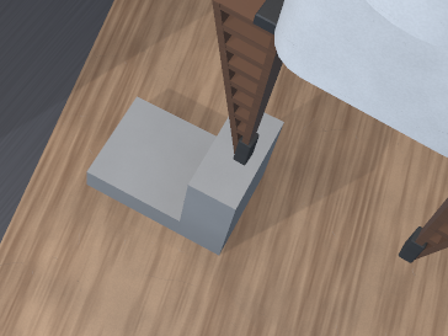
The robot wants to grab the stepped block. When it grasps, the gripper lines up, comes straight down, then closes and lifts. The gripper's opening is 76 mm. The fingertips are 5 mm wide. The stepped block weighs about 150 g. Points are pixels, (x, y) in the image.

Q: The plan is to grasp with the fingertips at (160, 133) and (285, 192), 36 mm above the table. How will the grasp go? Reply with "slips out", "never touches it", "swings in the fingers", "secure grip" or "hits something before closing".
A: secure grip
